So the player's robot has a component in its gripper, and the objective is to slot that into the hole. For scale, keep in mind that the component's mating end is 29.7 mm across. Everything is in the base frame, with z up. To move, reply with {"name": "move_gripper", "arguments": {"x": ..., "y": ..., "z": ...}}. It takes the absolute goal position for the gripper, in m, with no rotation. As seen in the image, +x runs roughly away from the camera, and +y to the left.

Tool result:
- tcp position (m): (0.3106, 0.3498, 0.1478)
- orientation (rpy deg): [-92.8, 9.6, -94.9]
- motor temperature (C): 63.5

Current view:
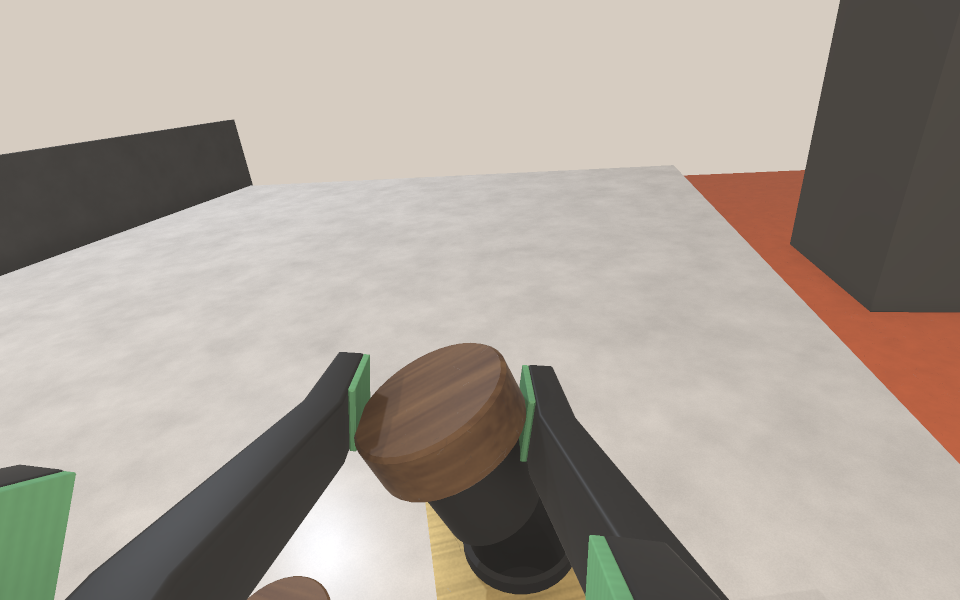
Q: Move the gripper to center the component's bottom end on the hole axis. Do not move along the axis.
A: {"name": "move_gripper", "arguments": {"x": 0.3132, "y": 0.3427, "z": 0.1478}}
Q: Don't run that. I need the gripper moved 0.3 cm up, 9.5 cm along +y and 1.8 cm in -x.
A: {"name": "move_gripper", "arguments": {"x": 0.2926, "y": 0.4448, "z": 0.1508}}
